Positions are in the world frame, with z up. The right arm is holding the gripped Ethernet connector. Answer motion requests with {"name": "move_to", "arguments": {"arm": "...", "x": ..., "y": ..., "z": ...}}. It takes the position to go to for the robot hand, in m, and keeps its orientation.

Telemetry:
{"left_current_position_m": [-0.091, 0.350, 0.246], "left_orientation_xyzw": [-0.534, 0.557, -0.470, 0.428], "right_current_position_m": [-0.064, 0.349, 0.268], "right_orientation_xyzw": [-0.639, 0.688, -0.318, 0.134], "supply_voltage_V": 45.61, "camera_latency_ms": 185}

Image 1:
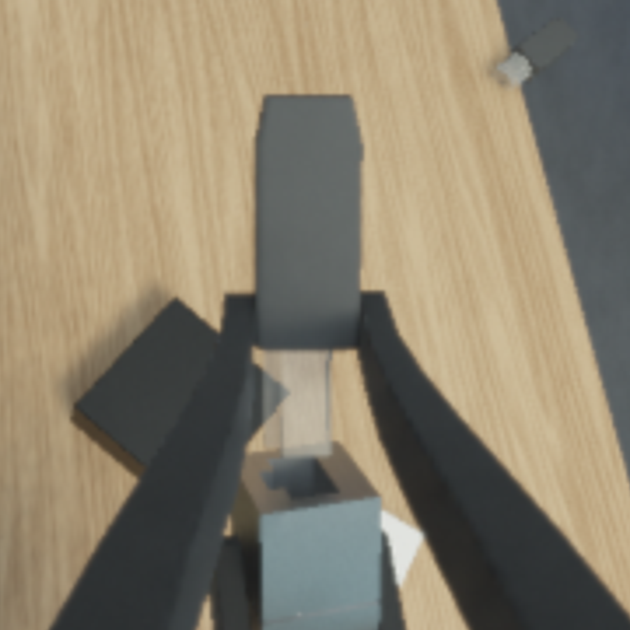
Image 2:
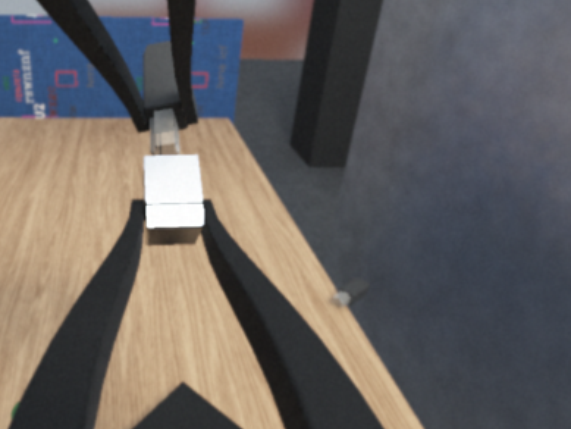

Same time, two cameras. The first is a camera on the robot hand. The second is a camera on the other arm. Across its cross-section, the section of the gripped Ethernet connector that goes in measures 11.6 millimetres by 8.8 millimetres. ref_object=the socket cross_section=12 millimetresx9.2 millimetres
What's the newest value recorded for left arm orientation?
[-0.534, 0.557, -0.470, 0.428]
